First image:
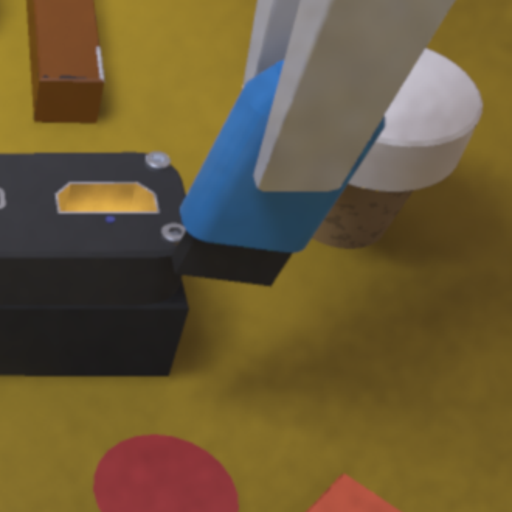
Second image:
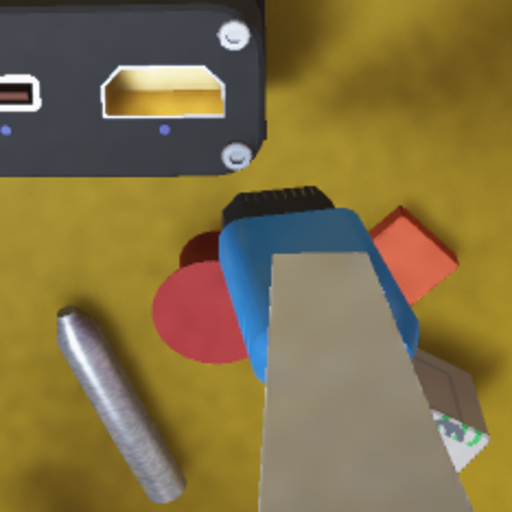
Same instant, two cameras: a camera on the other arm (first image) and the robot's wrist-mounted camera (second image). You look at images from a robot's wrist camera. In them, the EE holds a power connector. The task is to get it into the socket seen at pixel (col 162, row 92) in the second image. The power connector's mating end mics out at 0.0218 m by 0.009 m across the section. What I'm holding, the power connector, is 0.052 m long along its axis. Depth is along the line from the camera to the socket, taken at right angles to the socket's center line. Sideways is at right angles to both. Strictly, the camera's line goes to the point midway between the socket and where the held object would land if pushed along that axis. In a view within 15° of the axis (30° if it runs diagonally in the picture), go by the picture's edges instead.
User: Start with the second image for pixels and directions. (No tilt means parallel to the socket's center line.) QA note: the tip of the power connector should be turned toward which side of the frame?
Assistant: Right
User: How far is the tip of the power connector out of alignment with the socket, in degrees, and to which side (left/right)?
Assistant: 10 degrees, left
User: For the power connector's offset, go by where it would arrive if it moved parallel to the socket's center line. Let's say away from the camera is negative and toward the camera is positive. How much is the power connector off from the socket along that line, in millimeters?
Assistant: -22.9 mm
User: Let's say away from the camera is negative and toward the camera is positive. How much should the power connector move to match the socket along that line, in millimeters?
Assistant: +22.9 mm
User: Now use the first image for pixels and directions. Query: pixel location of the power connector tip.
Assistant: (219,266)
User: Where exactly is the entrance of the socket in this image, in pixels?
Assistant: (105,197)
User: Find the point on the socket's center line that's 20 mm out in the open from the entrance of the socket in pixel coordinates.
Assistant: (118,132)
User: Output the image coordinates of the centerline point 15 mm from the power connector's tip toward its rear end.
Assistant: (247,218)
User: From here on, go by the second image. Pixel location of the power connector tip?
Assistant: (276,208)
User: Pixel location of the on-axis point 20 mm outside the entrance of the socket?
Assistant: (154,137)
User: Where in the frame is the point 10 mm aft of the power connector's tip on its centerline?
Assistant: (287,234)
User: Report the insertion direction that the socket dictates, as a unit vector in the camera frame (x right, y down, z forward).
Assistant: [-0.03, -0.33, 0.95]
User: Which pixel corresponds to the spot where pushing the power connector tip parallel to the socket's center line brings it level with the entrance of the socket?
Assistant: (276,203)
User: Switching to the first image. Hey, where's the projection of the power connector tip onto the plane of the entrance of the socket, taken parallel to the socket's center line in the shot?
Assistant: (217,272)
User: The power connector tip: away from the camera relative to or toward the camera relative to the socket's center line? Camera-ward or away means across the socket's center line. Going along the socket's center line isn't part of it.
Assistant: toward
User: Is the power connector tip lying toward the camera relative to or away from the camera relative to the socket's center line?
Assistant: toward
